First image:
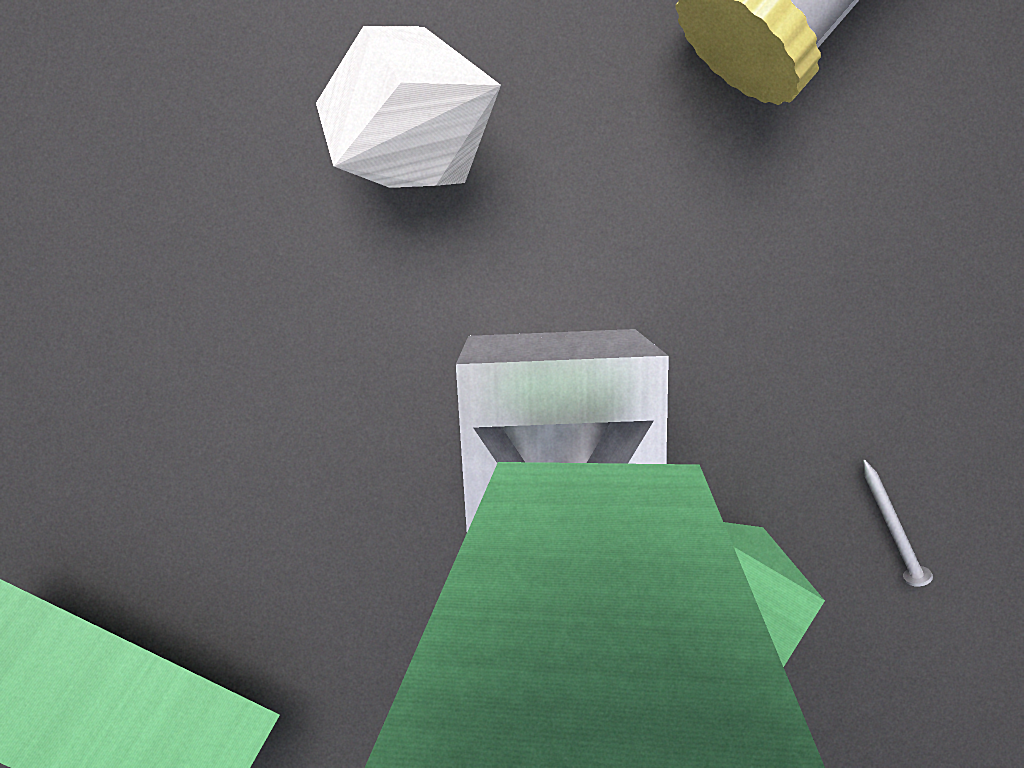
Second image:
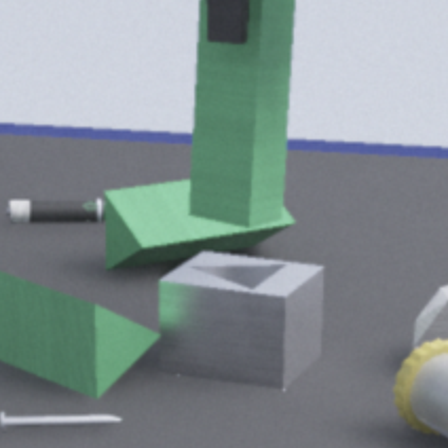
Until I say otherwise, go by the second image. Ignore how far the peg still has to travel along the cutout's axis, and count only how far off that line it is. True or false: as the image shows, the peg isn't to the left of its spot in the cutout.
False
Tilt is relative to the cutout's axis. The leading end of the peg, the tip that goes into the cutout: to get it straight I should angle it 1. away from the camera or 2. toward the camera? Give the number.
1
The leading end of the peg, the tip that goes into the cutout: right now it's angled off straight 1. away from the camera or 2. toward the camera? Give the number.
2
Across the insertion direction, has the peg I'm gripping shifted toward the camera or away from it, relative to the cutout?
It has shifted toward the camera.
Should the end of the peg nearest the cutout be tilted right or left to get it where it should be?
right
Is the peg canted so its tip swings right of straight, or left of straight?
Left
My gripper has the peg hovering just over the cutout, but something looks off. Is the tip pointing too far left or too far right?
Too far left.
